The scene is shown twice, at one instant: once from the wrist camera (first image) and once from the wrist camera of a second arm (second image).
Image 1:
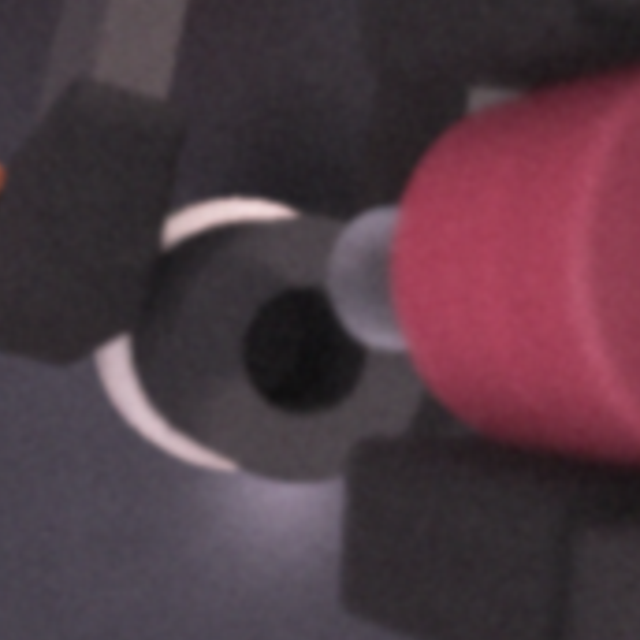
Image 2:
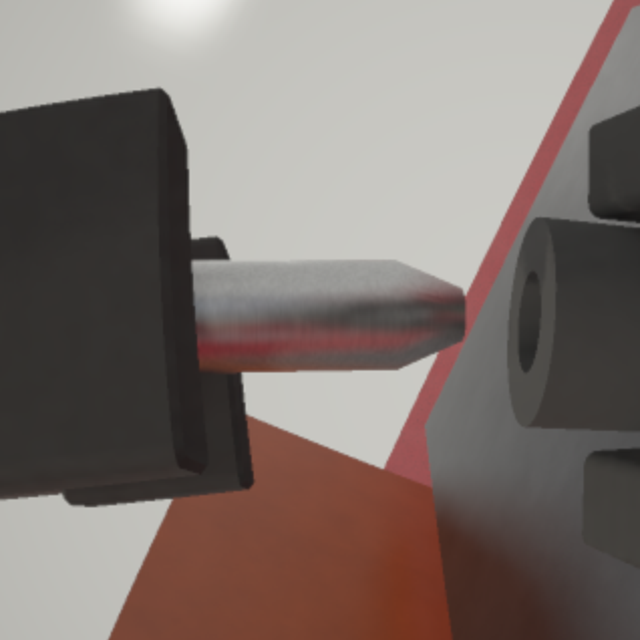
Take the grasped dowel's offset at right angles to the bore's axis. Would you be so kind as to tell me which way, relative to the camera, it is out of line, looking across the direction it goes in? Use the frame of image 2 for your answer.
Toward the camera
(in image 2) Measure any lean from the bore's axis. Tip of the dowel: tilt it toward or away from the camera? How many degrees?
Toward, 4°
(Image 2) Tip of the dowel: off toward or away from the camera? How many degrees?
Away, 4°
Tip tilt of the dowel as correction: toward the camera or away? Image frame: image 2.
As correction, the tip should be tilted 4° toward the camera.
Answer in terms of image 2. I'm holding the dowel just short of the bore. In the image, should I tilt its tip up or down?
Down
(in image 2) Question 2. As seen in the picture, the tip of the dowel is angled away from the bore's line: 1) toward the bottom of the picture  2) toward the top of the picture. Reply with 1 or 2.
2
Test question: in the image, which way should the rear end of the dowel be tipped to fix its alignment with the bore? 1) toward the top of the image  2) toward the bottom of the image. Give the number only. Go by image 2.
1
